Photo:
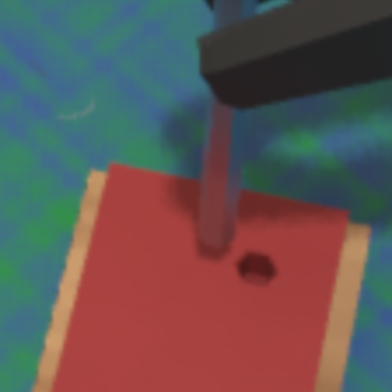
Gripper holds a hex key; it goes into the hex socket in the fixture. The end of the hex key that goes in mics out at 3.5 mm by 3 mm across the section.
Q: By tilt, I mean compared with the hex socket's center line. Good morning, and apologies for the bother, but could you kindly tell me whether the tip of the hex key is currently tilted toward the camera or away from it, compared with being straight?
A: Toward
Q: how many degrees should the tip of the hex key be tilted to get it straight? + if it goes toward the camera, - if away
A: -11°
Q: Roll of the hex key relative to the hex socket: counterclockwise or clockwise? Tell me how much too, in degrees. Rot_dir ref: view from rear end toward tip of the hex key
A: clockwise, 7 degrees
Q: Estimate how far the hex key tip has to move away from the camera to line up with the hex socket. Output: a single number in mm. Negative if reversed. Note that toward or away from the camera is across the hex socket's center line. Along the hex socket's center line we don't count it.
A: -0.6
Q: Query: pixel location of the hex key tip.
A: (216, 234)
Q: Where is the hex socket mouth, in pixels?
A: (256, 267)
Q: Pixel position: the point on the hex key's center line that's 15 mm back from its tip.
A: (226, 115)
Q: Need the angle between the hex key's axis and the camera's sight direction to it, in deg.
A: 42 degrees
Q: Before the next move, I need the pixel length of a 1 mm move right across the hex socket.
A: 10.8
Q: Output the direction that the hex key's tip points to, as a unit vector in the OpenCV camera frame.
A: [-0.13, 0.54, 0.83]
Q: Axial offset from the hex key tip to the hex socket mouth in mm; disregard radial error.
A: 4.0 mm
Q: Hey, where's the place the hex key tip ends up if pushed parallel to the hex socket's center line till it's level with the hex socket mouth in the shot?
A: (214, 257)
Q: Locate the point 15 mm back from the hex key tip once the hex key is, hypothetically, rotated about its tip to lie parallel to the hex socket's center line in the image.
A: (223, 141)
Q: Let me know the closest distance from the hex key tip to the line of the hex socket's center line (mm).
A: 4.0 mm
